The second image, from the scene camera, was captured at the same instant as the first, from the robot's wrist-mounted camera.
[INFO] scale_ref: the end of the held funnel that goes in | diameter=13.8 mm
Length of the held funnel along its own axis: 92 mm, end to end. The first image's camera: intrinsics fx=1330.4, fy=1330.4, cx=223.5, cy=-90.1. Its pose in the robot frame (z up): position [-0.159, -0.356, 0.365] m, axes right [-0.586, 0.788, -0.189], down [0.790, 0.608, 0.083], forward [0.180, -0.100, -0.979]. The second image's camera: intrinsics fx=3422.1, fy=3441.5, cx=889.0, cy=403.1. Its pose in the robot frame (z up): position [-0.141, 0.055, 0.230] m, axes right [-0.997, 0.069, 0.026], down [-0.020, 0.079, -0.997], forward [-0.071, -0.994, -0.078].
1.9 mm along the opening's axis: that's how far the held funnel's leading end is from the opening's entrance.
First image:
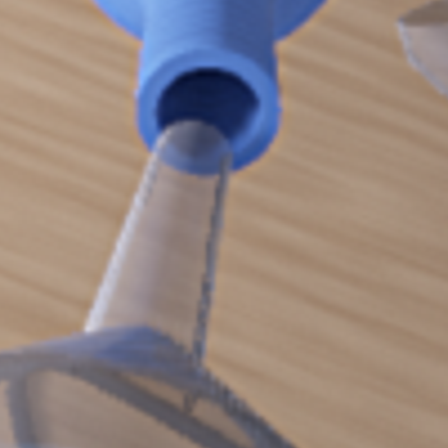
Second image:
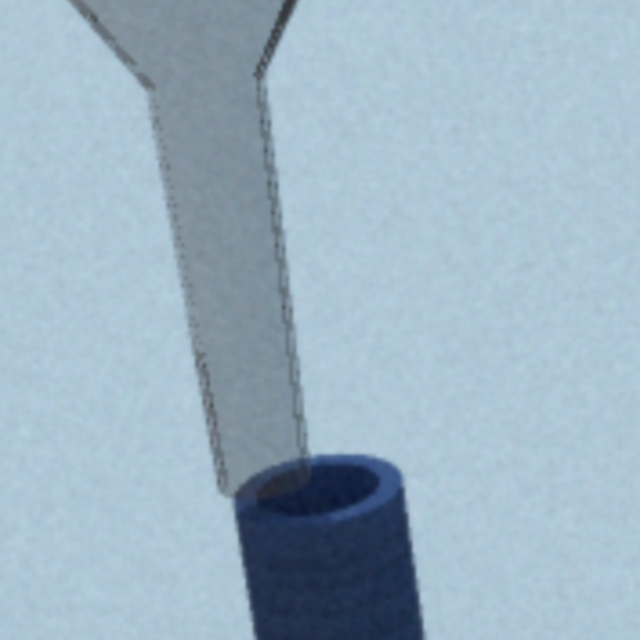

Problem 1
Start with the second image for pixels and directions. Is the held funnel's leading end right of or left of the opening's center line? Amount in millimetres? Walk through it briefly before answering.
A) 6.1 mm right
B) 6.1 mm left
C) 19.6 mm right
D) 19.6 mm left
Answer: Leading end at [265, 484], opening at [318, 489]
Gap along the axis ≈ 1.9 mm
Pushed straight in, it lands at [267, 499]
Its miss has a component of 51.2 px left
Scale that way ≈ 8.43 px/mm
Offset = 51.2 / 8.43 = 6.1 mm
Final answer: B
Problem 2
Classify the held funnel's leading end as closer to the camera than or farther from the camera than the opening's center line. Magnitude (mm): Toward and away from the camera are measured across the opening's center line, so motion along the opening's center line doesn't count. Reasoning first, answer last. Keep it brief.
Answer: The second image: leading end at [265, 484], opening at [318, 489]
The first image: leading end at [193, 156], opening at [208, 113]
Let g be the gap along the axis, d the offset away from the second image's camera, and s the offset to the right in the second image
s ≈ -6.1 mm
In the second image it looks 1.5 mm out along the axis: 0.92 g + 0.4 d = 1.5
In the first image it looks -2.0 mm across the axis (right is positive): -0.9 d + 0.44 s = -2.0
Solving: g = 2.0 mm, d = -0.8 mm
Final answer: 0.8 mm closer
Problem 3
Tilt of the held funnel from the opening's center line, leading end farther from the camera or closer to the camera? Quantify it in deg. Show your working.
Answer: If it were straight, the held funnel would be seen about 66° from end-on
It's seen about 74° from end-on
Its back end leans 74 - 66 = 8° farther from the camera, so its leading end points closer to the camera
Final answer: 8 degrees closer
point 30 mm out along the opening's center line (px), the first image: [206, 241]
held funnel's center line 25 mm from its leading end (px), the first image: [167, 254]
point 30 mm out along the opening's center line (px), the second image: [282, 256]
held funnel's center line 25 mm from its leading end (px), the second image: [235, 282]
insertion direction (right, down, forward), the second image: [0.07, 0.91, 0.40]
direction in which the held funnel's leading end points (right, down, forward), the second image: [0.09, 0.95, 0.28]
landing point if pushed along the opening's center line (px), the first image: [193, 149]
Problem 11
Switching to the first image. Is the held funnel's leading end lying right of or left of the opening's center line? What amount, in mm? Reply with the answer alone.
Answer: 2.0 mm left
